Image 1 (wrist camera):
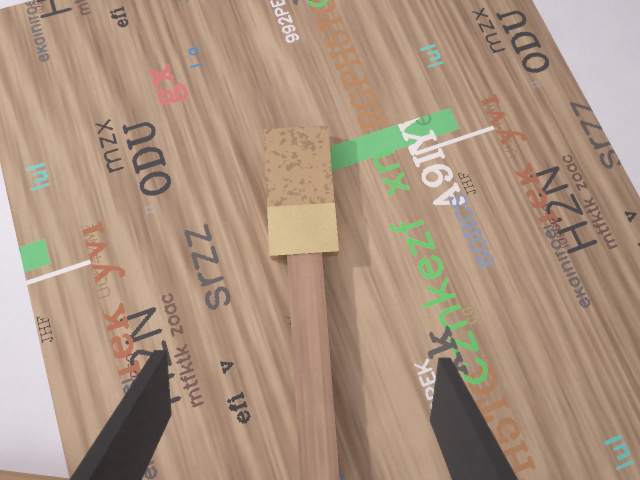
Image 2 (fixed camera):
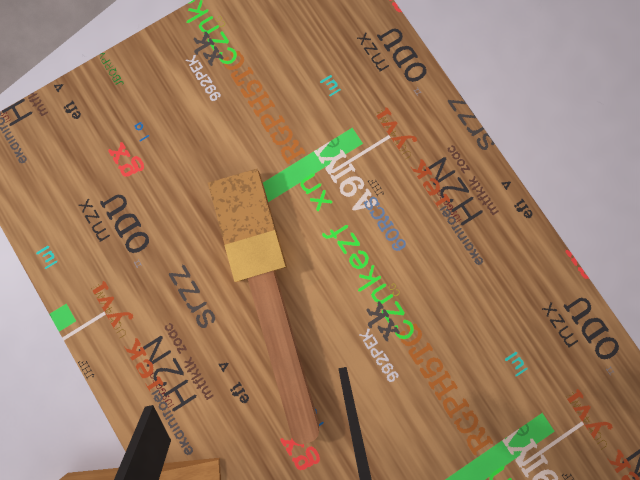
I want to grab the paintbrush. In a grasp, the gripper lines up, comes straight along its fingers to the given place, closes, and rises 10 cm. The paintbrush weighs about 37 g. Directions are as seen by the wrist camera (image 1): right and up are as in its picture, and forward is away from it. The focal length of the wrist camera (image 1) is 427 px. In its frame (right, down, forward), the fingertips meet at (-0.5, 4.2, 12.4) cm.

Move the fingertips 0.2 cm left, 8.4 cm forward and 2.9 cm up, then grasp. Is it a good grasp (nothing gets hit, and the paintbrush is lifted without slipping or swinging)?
No

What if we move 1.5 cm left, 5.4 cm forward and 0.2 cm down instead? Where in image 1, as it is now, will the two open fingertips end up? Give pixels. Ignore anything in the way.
(179, 342) and (362, 347)
